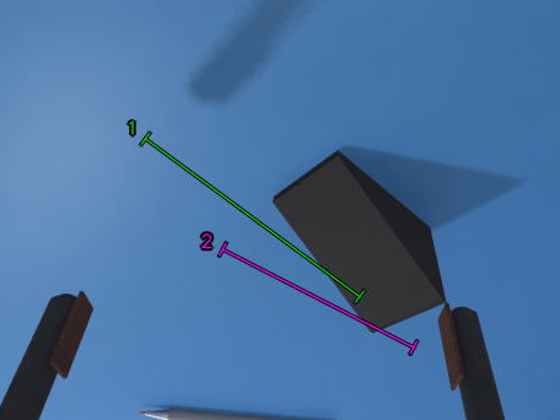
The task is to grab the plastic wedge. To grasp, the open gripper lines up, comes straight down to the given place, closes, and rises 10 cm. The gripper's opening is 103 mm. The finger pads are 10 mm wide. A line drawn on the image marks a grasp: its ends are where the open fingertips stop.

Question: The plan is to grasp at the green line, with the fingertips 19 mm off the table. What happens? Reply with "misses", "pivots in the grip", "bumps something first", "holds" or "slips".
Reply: bumps something first
